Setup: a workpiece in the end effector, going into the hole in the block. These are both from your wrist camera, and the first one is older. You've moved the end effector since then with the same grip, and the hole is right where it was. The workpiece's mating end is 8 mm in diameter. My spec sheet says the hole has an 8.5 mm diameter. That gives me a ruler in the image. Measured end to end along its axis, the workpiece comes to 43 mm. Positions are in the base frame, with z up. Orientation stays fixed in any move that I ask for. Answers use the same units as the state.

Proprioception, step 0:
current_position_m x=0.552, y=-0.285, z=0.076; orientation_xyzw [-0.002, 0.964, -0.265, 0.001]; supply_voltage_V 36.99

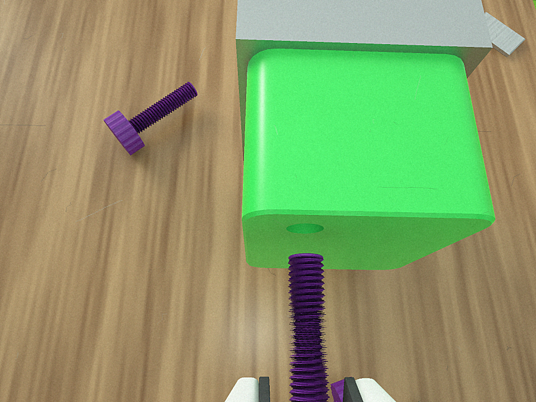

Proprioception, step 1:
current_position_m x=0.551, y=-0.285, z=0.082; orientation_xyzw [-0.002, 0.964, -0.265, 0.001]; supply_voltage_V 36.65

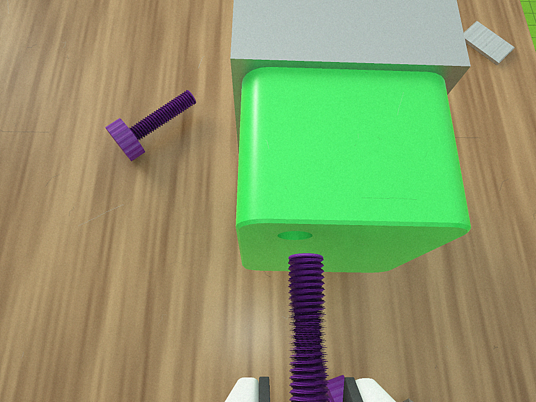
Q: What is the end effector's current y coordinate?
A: -0.285
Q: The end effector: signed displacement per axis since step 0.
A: x=-0.001, y=0.000, z=0.006
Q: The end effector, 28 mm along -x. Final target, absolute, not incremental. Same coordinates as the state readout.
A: x=0.523, y=-0.285, z=0.082
